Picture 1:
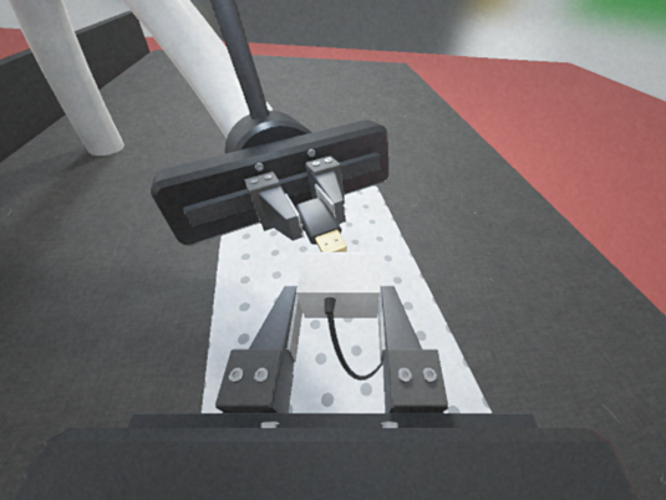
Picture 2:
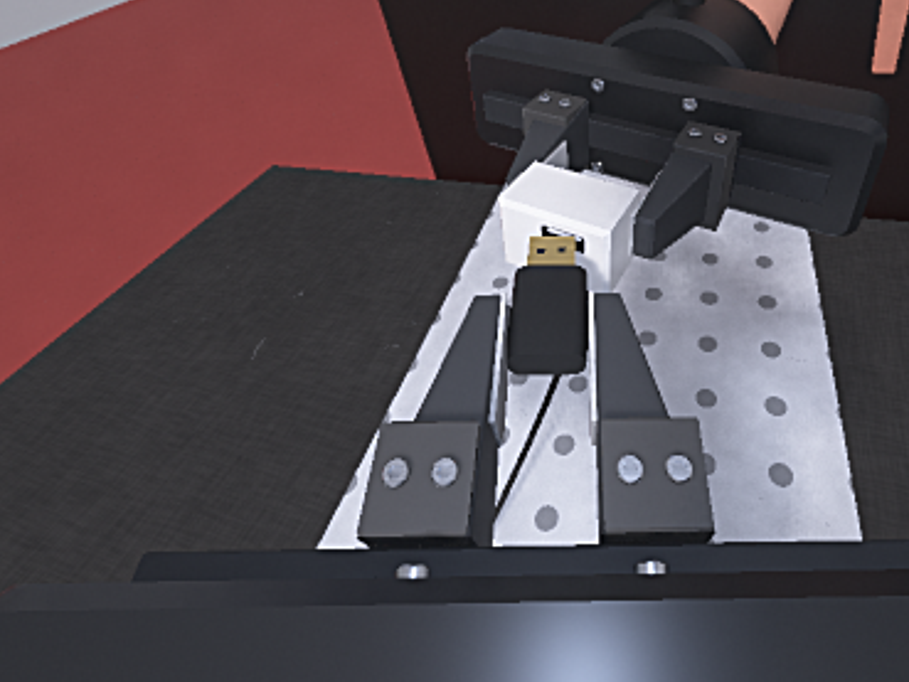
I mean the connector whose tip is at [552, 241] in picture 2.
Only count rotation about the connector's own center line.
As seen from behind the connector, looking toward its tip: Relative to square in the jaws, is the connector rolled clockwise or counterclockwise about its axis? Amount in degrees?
0 deg
